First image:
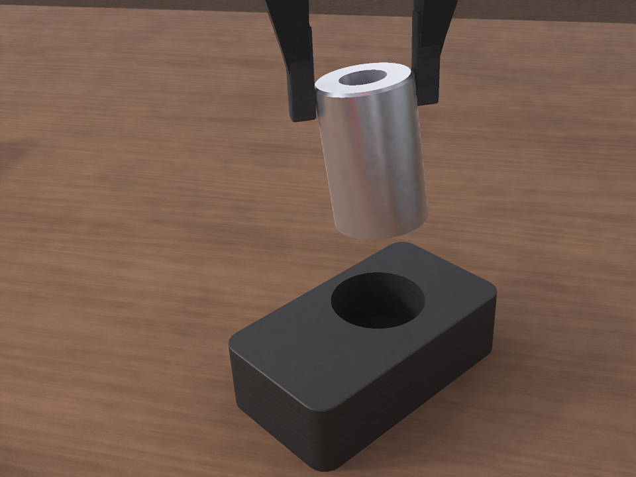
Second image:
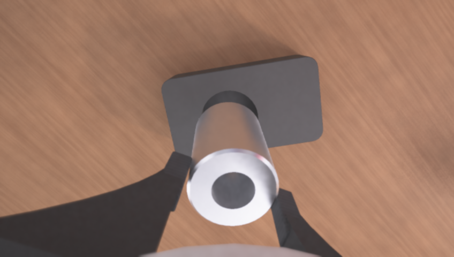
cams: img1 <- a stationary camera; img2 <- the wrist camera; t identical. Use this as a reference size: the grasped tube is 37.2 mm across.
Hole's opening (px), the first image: (377, 299)
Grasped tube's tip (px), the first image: (381, 217)
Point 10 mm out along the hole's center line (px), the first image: (377, 279)
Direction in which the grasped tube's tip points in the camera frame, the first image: [0.15, 0.88, 0.45]
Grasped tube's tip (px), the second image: (228, 133)
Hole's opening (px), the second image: (229, 119)
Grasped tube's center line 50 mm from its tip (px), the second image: (232, 181)
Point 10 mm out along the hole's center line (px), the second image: (229, 122)
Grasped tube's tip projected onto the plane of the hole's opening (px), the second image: (228, 116)
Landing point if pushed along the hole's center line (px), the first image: (381, 300)
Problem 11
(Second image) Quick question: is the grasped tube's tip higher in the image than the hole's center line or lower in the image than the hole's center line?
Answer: Higher
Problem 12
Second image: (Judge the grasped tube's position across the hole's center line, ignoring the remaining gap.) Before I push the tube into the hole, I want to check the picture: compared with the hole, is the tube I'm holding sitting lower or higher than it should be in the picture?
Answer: higher
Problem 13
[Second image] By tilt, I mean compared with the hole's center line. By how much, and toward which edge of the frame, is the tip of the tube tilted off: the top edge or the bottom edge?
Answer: 7° toward the top edge
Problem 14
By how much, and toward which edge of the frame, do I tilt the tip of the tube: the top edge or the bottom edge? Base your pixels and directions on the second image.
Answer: 7° toward the bottom edge
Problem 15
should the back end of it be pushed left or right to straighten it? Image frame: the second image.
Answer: left
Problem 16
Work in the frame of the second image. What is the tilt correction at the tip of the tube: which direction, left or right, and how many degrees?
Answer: Right, 3°
